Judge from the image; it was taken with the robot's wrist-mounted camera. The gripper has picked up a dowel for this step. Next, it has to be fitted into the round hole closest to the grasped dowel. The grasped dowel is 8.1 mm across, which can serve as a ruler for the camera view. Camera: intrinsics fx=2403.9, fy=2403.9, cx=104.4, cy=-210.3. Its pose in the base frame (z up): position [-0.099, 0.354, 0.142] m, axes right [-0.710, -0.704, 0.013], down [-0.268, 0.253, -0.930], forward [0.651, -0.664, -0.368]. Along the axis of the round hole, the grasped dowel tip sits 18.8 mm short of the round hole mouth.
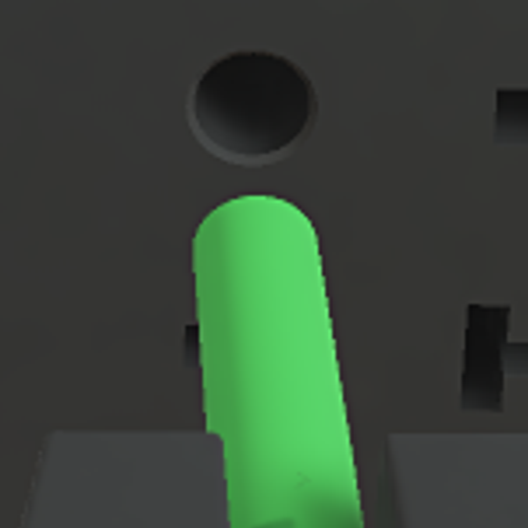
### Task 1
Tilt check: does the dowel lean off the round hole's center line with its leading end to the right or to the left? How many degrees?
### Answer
3 degrees left

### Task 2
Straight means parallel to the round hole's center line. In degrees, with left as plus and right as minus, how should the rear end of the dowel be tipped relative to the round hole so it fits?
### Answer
+3°

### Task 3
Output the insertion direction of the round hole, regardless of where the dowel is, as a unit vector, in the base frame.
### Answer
[0.67, -0.75, 0.00]

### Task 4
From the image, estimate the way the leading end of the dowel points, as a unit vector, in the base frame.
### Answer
[0.71, -0.71, 0.00]

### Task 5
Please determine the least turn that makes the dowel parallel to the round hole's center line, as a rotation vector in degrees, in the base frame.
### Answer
[0, 0, -3]

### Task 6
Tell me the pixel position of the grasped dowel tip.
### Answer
(255, 249)

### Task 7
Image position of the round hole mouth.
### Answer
(251, 108)

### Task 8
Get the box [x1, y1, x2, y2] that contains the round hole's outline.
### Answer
[194, 57, 309, 158]

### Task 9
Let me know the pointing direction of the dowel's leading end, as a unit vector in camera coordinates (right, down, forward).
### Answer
[-0.01, -0.37, 0.93]

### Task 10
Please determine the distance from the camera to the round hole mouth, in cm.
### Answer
17.6 cm

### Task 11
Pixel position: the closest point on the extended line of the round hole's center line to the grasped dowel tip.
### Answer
(253, 249)

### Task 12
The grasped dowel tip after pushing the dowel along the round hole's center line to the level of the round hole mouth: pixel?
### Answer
(253, 108)

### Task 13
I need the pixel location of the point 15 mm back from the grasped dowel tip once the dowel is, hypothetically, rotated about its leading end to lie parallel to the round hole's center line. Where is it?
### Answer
(256, 387)
